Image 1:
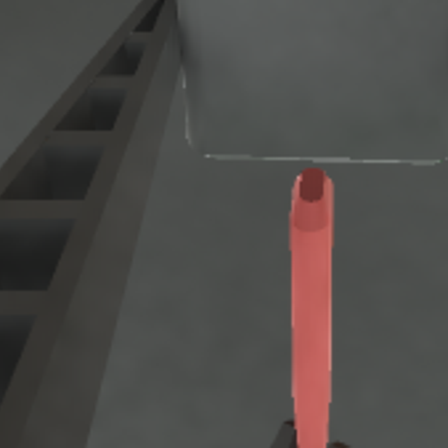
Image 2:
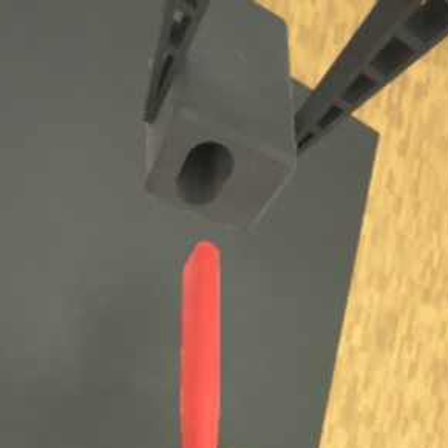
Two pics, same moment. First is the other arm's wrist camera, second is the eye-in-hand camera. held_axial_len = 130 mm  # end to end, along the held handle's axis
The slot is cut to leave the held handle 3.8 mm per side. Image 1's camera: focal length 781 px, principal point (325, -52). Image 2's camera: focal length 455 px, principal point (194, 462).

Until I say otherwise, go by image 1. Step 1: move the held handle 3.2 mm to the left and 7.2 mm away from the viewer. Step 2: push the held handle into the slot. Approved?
Not yet. That move goes the wrong way. Shift the held handle 3.2 mm to the left and 7.2 mm toward the viewer. Then push it straight in.
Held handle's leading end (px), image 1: (311, 184)
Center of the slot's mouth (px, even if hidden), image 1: (293, 105)
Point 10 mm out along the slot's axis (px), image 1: (294, 153)
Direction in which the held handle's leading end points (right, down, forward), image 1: [0.00, -0.92, -0.39]
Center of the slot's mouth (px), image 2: (203, 175)
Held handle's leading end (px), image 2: (200, 252)
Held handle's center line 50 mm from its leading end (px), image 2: (199, 394)
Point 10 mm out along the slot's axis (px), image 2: (203, 201)
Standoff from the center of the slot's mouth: 22.6 mm
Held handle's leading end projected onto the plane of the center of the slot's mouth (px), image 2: (201, 196)
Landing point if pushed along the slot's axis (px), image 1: (311, 82)
